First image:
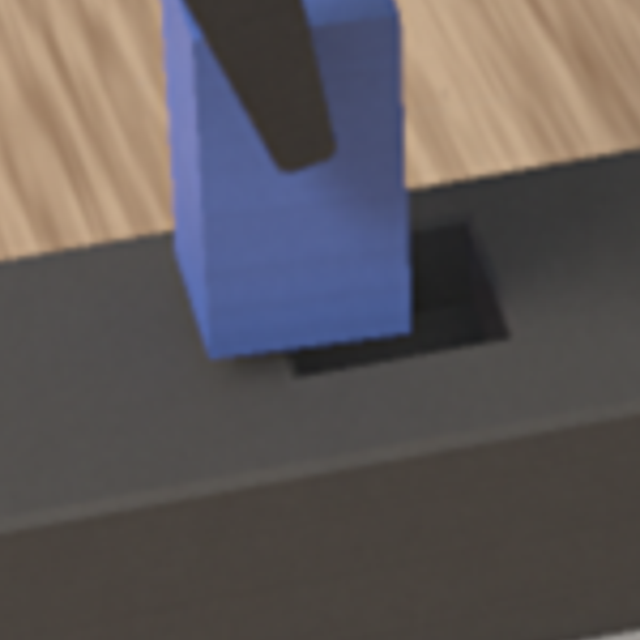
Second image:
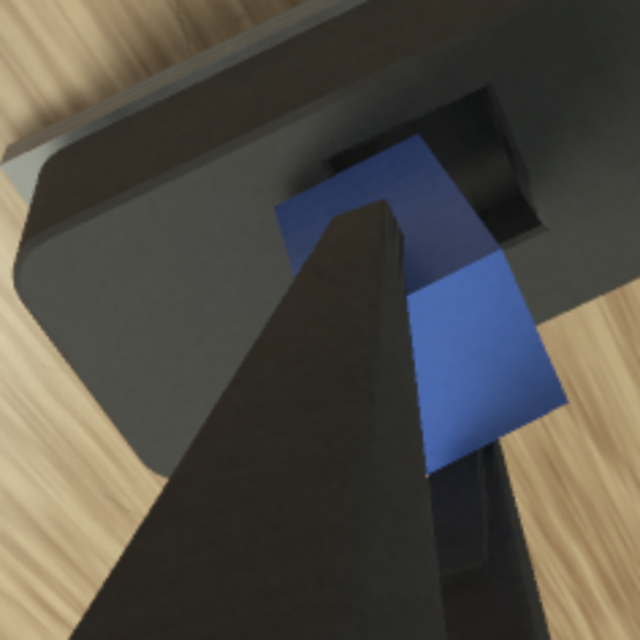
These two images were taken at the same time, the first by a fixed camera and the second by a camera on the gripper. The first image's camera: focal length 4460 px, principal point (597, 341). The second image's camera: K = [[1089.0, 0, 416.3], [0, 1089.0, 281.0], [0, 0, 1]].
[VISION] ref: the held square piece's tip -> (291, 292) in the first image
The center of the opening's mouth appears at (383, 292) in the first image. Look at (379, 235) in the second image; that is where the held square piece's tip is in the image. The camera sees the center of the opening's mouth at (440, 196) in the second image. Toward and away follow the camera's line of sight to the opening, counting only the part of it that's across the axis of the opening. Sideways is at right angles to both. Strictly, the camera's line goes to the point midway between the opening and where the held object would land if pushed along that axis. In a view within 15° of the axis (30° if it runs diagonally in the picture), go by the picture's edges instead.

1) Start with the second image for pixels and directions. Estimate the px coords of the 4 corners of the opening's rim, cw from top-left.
(329, 162), (487, 87), (544, 226), (397, 295)
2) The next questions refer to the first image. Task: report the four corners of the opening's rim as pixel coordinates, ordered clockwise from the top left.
(257, 252), (465, 215), (513, 334), (298, 373)
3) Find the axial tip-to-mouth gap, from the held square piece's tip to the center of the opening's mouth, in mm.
3
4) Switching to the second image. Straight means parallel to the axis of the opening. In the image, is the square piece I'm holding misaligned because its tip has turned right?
No
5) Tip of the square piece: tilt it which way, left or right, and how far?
3° to the right
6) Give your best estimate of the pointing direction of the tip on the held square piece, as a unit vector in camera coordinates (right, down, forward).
[-0.22, -0.43, 0.88]
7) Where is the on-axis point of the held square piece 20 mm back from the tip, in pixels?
(404, 287)
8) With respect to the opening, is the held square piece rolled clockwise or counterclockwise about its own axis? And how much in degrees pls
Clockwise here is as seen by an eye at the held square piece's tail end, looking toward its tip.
0 deg
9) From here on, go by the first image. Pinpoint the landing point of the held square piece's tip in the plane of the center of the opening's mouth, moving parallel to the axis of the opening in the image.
(293, 310)
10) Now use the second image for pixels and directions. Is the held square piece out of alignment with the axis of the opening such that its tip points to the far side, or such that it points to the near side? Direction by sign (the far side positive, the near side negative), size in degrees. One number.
3
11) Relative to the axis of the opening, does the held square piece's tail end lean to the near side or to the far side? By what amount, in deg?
3 deg to the near side
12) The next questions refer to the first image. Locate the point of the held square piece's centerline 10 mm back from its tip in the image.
(288, 226)
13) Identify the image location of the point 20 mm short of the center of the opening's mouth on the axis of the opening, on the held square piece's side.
(372, 165)
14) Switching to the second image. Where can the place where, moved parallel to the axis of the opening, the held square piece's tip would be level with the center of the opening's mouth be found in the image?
(376, 227)
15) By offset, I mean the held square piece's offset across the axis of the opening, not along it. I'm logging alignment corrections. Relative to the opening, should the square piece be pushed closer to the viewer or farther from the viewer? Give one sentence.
It should be pushed closer to the viewer.
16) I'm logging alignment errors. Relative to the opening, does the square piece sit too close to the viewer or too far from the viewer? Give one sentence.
It sits too far from the viewer.
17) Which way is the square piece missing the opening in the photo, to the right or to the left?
It's missing it to the left.
